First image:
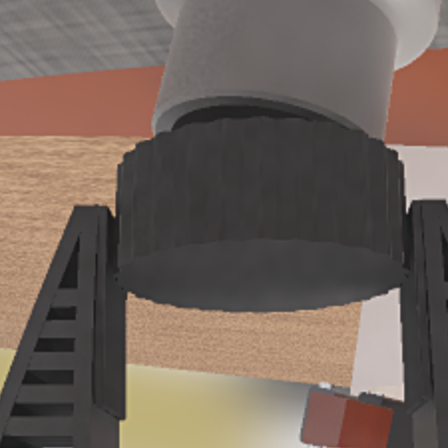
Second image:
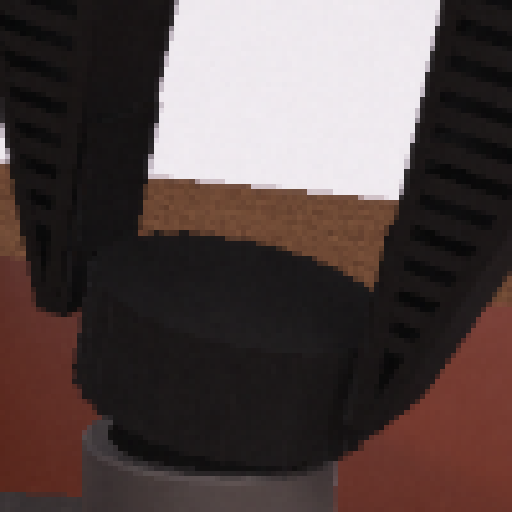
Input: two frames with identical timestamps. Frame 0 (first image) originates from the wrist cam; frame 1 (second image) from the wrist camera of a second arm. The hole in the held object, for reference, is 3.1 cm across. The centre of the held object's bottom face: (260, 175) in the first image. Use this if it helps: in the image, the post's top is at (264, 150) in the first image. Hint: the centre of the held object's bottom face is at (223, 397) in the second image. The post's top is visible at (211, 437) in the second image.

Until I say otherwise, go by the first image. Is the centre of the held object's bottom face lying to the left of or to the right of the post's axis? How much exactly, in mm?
0.1 mm right
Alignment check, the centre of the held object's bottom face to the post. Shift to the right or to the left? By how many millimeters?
0.1 mm left
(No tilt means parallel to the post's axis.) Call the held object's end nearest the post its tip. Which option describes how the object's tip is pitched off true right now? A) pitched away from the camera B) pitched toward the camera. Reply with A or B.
B
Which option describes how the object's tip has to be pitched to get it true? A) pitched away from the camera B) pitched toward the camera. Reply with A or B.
A
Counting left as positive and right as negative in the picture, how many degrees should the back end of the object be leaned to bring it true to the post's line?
10°
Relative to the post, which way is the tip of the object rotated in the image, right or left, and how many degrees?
Left, 10 degrees
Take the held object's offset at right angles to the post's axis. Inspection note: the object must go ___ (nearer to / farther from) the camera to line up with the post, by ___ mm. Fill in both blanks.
Farther from, 2.2 mm
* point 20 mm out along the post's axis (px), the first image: (237, 302)
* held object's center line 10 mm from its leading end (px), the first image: (261, 254)
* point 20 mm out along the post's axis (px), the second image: (219, 266)
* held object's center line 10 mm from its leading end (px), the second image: (239, 317)
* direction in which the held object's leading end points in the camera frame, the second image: [-0.22, 0.86, 0.47]
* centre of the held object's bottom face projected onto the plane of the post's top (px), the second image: (221, 432)
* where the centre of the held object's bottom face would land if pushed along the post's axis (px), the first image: (266, 143)
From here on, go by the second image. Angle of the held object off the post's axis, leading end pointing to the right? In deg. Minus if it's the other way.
-8
